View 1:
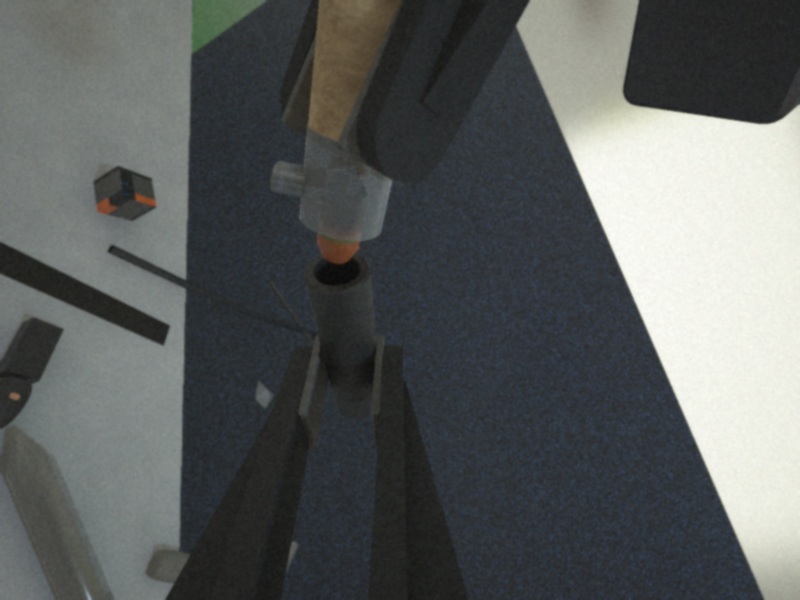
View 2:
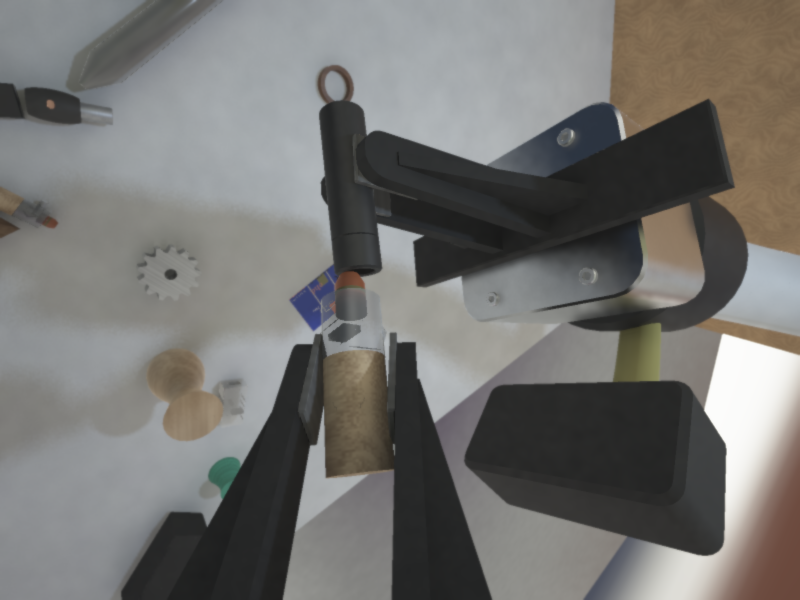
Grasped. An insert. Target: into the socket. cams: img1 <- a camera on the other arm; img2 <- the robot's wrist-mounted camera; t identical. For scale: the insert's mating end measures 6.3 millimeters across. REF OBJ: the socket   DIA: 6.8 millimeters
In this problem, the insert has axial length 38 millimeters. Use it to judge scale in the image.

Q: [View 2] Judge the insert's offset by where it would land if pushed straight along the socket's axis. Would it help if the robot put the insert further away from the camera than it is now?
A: Yes

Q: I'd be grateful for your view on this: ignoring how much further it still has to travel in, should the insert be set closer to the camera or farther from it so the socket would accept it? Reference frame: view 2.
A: farther

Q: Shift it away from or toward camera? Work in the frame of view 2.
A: Away

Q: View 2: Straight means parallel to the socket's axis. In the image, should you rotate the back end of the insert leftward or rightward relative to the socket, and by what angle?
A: Rightward, 2°

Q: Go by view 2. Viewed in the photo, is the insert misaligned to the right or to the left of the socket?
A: Left

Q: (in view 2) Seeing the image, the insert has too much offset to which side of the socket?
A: The left

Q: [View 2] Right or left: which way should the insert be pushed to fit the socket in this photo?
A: It should be pushed to the right.

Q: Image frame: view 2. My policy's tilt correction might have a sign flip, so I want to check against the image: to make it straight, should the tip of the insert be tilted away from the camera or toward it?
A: The tip should be tilted toward the camera.
